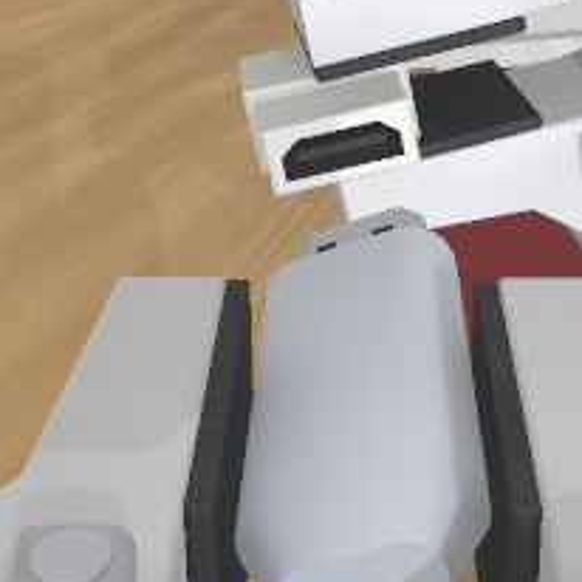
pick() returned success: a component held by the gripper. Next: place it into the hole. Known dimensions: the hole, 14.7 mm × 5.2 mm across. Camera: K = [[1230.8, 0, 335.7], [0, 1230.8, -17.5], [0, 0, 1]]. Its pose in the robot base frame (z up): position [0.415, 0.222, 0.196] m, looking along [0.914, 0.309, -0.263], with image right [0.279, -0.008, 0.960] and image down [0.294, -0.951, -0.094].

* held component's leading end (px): (361, 236)
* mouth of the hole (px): (341, 149)
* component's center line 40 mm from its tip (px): (362, 503)
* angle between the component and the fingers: 0°
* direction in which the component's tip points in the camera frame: [0.02, -0.31, 0.95]
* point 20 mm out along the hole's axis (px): (363, 227)
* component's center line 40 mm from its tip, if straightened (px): (428, 489)
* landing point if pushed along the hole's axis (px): (342, 164)
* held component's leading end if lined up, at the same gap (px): (360, 219)
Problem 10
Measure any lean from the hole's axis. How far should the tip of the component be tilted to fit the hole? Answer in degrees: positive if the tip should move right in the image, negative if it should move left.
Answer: -7°
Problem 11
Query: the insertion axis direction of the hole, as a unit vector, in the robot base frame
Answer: [0.76, 0.56, -0.33]
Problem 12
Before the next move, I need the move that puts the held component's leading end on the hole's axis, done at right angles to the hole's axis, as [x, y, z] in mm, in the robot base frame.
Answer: [-1.1, 1.7, 0.3]
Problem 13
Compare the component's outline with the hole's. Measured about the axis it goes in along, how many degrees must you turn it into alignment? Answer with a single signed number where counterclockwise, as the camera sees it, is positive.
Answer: -8 degrees
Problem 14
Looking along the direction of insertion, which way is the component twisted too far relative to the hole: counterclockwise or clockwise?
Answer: counterclockwise
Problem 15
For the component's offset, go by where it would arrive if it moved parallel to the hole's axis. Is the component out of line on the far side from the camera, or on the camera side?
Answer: On the far side from the camera, 2 mm.
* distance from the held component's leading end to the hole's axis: 2 mm
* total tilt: 7°
